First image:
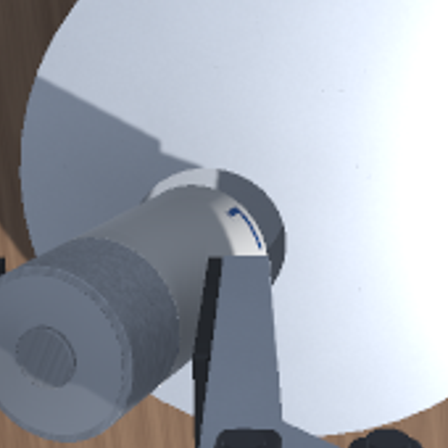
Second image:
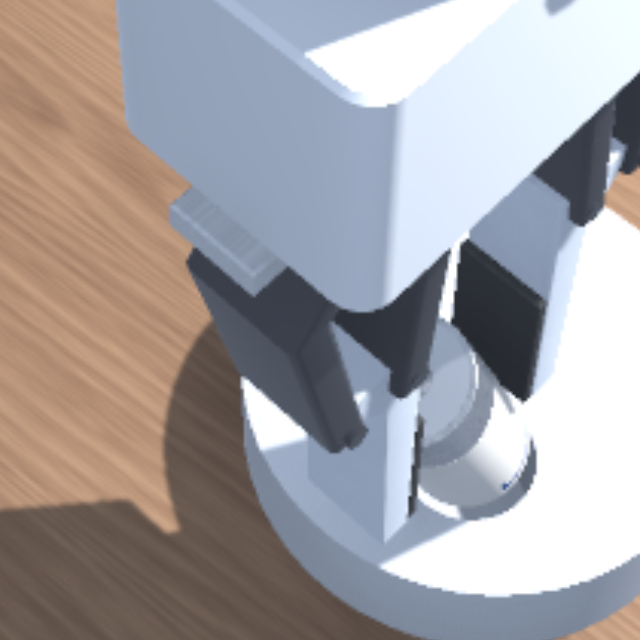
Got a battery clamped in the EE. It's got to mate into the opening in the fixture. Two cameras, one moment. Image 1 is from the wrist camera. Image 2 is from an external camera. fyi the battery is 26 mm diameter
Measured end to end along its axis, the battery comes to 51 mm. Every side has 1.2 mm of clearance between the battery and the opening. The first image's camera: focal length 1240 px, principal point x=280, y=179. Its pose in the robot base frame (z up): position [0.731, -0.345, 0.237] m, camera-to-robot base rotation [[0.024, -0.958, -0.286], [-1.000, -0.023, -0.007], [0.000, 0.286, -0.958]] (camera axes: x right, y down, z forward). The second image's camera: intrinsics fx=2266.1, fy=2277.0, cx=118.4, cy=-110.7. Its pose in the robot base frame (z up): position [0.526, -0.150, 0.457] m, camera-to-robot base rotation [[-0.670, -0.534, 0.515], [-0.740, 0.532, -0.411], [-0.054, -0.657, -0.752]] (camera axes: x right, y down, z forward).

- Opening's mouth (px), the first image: x=207, y=243
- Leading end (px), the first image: x=199, y=256
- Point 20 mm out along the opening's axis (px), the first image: x=201, y=284
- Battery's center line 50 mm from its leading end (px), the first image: x=48, y=356
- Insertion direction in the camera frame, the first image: [0.00, -0.29, 0.96]
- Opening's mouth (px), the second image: x=467, y=455
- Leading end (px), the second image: x=466, y=442
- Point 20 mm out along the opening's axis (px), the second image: x=473, y=408
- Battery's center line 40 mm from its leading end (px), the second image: x=420, y=392
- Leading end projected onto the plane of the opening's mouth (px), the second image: x=464, y=458
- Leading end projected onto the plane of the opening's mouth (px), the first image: x=202, y=243

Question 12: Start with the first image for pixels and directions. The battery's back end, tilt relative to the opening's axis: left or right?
Left

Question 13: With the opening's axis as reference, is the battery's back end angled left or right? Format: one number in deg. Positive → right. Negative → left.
-21
